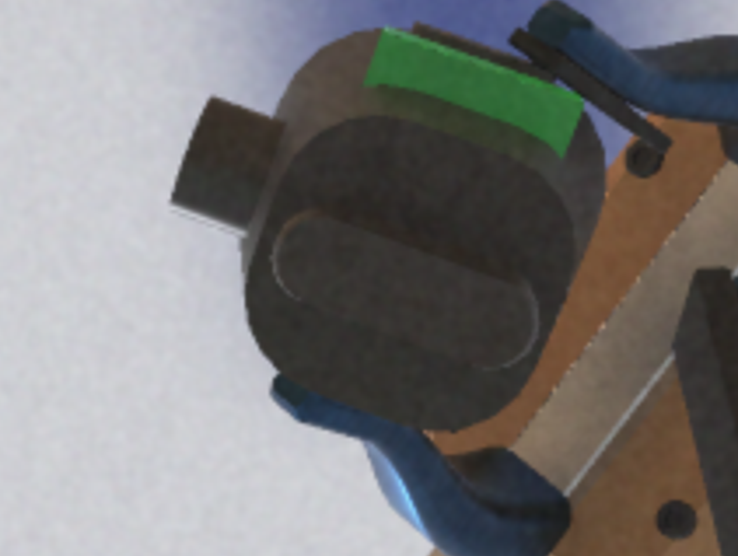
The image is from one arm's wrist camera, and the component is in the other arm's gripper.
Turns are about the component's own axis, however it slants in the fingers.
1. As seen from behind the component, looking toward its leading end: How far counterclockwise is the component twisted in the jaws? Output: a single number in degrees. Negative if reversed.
-15

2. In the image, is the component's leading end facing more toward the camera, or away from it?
Toward
